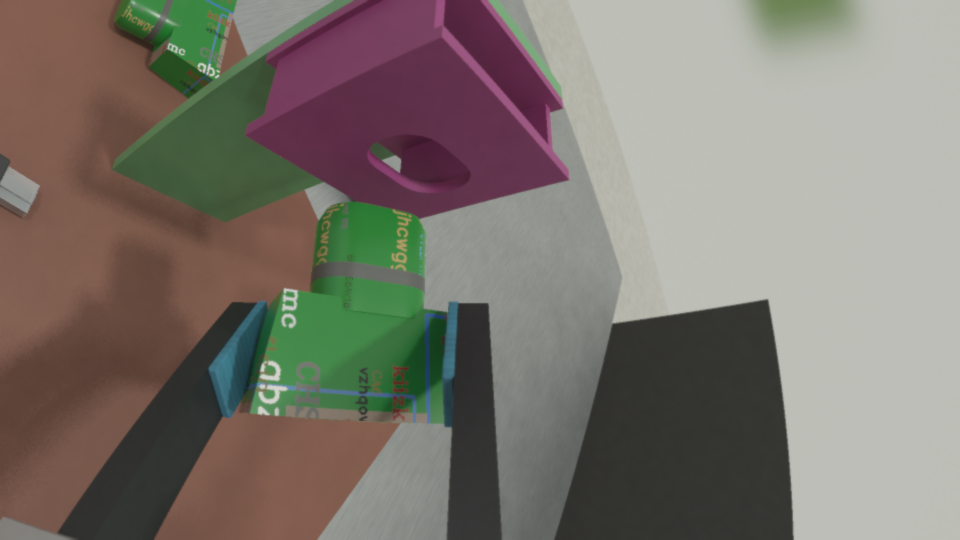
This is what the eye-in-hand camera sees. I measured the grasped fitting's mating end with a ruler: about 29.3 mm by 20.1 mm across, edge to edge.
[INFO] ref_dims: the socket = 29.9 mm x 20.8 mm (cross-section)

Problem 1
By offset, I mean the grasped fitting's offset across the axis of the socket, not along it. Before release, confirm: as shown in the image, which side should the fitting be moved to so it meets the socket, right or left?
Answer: Right

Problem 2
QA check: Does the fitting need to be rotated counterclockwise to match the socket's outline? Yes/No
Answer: No

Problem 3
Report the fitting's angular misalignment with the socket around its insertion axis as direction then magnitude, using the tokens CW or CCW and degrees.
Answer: CCW 27.9

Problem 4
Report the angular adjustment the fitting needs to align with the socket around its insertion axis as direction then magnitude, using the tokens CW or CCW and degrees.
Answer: CW 27.9

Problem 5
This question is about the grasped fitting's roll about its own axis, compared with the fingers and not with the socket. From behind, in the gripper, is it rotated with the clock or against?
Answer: with

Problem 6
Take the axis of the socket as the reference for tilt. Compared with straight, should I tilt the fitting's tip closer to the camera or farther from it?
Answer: Farther from the camera.

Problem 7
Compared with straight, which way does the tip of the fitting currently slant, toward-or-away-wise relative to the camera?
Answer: Toward the camera

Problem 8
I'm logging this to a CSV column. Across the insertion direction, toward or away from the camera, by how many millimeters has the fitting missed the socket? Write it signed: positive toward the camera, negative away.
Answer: -9.6

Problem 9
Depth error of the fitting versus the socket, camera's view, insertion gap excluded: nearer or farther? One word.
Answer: farther
